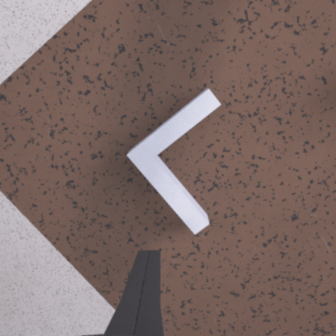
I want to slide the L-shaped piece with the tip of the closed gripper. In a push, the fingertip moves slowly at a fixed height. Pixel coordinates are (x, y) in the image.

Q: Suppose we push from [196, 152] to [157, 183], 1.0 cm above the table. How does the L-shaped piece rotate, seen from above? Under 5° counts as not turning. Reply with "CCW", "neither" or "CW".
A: CW
